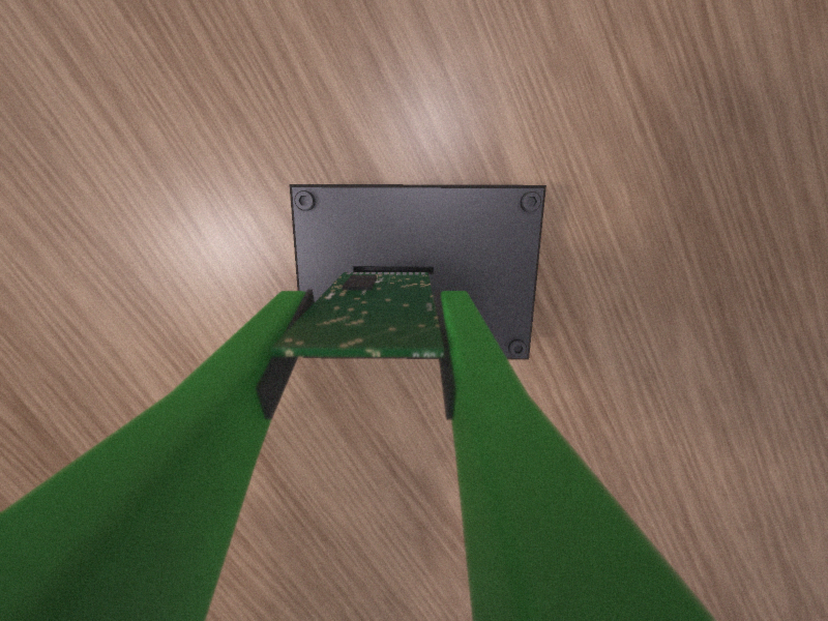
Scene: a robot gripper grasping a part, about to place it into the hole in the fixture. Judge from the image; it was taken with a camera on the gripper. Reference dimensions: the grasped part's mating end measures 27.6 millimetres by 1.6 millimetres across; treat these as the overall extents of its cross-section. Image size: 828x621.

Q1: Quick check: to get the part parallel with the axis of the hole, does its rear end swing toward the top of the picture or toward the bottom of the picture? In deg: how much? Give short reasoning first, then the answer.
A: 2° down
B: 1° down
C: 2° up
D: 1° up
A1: Leading end at [385, 274]
50 mm back along its center line: [366, 328]
If it were straight, that would be at [368, 318]
The difference has a component of 10.3 px toward the bottom of the picture
At about 5.04 px/mm, that's 10.3 / 5.04 = 2.0 mm
Its rear end leans asin(2.0 / 50) = 2° that way, so its leading end points toward the top of the picture
Answer: C
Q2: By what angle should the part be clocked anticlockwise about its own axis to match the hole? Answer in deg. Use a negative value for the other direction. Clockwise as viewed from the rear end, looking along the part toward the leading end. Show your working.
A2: Across its leading end, its midline runs from [344, 274] to [427, 274]
Matched to the hole, that would run from [344, 274] to [427, 274]
So it's rolled about 0°
Answer: 0
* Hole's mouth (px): [393, 270]
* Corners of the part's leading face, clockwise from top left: [343, 271], [427, 272], [427, 276], [344, 276]
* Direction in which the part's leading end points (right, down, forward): [0.01, -0.29, 0.96]
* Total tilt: 2°
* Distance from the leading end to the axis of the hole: 2.0 mm
